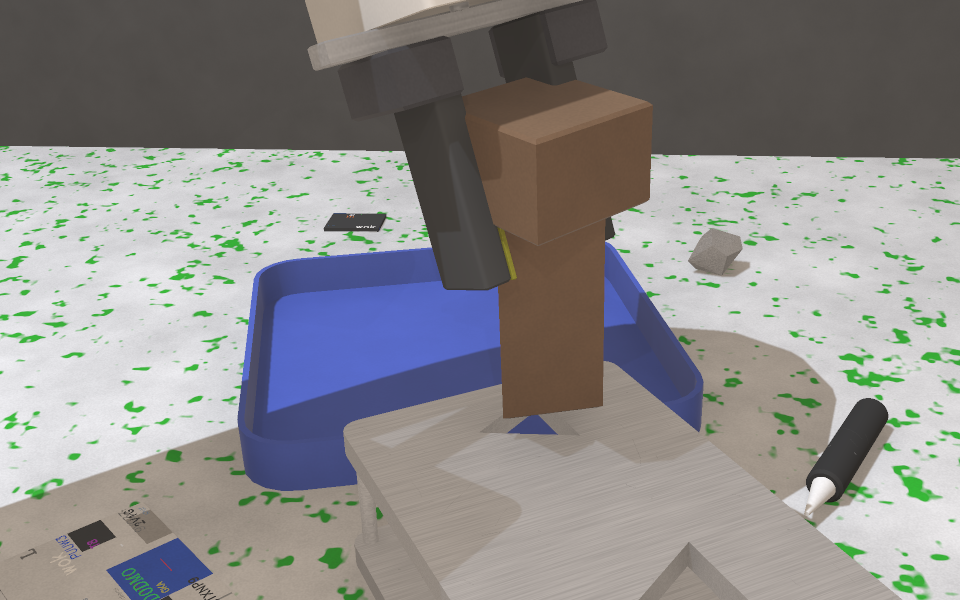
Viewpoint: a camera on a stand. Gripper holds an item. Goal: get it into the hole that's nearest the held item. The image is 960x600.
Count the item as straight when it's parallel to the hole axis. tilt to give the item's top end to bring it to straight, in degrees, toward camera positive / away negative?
-4°
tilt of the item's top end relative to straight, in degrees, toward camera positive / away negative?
+4°
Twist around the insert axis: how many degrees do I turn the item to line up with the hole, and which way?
15°, clockwise
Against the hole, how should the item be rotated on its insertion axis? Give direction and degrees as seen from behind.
Clockwise 15°
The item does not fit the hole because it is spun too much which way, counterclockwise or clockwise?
counterclockwise
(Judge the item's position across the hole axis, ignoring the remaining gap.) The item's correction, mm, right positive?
-4.9 mm
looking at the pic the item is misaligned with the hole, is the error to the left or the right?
to the right
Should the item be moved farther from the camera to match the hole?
Yes
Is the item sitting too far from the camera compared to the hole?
No
